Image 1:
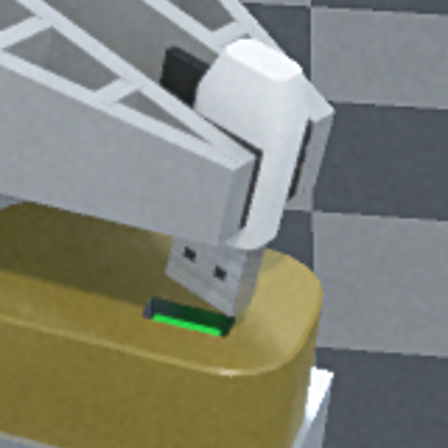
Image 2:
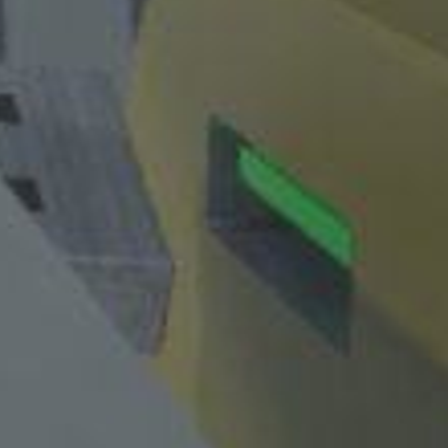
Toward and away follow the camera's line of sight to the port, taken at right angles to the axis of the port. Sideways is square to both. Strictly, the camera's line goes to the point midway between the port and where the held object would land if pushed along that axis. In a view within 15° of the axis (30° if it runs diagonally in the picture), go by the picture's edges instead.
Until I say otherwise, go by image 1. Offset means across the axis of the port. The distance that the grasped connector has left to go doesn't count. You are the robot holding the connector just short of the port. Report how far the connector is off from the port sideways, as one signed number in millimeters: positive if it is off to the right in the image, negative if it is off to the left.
+2 mm
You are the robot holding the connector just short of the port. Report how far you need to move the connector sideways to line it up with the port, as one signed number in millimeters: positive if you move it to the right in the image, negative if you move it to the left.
-2 mm
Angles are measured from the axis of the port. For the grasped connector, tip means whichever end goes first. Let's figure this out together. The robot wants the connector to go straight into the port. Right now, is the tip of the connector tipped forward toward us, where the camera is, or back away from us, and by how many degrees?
Back away from us, 2 degrees.
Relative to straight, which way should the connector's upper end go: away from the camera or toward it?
Its upper end should go away from the camera.
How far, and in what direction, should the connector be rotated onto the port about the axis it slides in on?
21 degrees counterclockwise
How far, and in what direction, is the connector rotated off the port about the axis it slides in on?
21 degrees clockwise
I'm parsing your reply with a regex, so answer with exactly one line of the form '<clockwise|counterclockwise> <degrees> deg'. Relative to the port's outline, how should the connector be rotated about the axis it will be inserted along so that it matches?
counterclockwise 21 deg
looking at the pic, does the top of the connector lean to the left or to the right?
right
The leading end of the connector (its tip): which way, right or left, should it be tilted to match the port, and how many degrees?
Right, 7°
